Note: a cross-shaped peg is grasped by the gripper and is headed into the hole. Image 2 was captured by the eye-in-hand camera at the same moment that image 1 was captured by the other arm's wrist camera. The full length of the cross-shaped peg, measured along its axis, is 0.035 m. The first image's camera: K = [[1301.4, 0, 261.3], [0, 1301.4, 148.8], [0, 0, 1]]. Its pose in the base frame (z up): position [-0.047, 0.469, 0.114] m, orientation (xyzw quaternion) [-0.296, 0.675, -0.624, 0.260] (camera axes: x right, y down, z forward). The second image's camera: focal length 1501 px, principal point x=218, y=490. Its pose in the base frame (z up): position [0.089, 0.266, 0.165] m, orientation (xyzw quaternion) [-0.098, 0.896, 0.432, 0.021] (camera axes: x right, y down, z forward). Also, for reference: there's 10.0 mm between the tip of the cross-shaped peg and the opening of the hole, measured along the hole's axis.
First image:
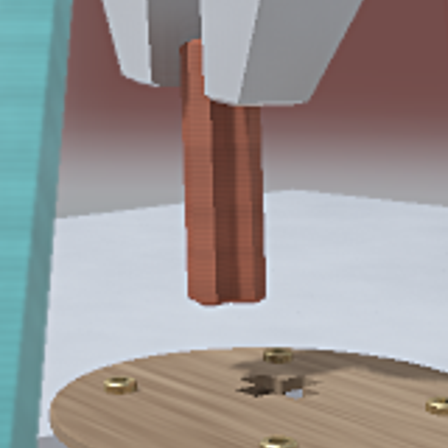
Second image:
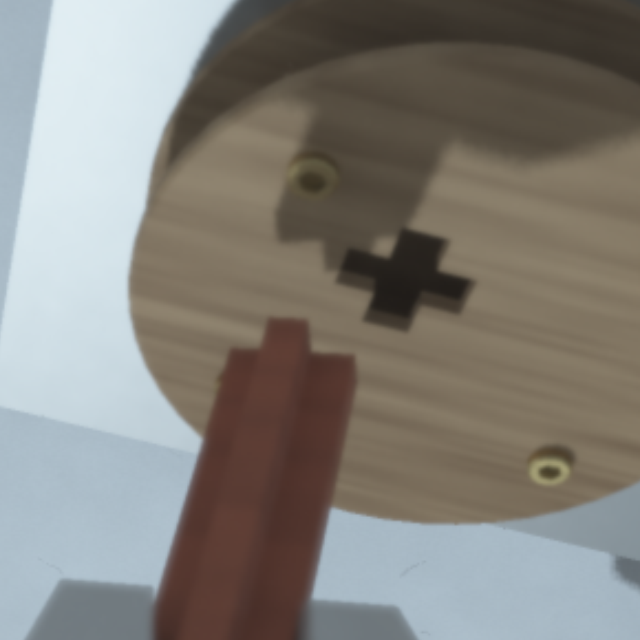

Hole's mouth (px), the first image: x=279, y=386
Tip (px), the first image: x=227, y=301
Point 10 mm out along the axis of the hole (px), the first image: x=280, y=310
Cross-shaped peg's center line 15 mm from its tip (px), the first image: x=223, y=189
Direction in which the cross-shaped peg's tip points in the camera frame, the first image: [0.03, 1.00, 0.01]
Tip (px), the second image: x=295, y=360
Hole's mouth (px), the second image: x=405, y=281
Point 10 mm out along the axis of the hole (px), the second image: x=399, y=365
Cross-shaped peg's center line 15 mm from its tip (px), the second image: x=260, y=495
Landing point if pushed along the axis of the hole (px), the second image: x=305, y=277
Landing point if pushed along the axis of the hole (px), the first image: x=225, y=375
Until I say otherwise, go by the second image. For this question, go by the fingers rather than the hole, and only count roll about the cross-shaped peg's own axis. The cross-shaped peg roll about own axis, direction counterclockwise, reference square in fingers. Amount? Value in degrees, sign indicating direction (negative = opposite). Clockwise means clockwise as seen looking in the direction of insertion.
15
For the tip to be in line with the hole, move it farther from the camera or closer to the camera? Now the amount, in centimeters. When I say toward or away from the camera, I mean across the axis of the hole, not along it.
0.04 cm closer
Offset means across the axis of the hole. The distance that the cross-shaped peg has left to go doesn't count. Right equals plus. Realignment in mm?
8.6 mm
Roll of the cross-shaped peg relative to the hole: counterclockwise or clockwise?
Counterclockwise
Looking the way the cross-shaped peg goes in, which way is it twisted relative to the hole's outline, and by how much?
Counterclockwise, 20°
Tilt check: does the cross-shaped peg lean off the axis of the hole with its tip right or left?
Right
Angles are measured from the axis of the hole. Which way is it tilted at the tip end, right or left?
right
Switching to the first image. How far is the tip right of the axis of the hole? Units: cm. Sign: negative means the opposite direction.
-0.71
